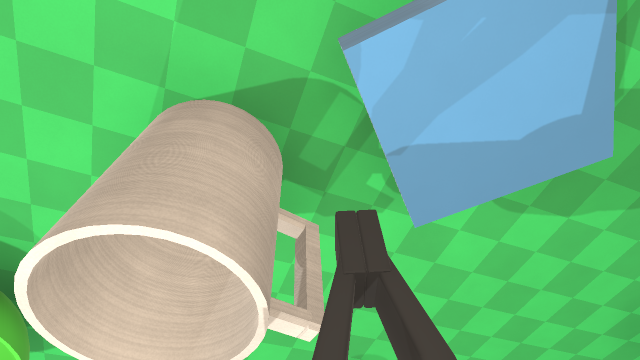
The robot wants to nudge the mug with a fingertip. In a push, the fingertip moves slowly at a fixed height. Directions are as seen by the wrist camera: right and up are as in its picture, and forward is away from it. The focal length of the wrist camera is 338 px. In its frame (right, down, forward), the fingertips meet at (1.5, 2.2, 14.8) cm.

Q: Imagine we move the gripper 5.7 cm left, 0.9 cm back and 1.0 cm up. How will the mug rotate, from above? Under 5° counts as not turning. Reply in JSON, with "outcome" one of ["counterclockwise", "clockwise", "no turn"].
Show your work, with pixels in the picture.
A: The push goes from (354, 229) to (217, 208).
In the picture, it goes mostly left.
The center of mass is at (206, 216). Projected to the push's height, it's at (196, 243).
The push's line passes above the center of mass.
Pushing left, above the center of mass, turns it counterclockwise.
Answer: {"outcome": "counterclockwise"}
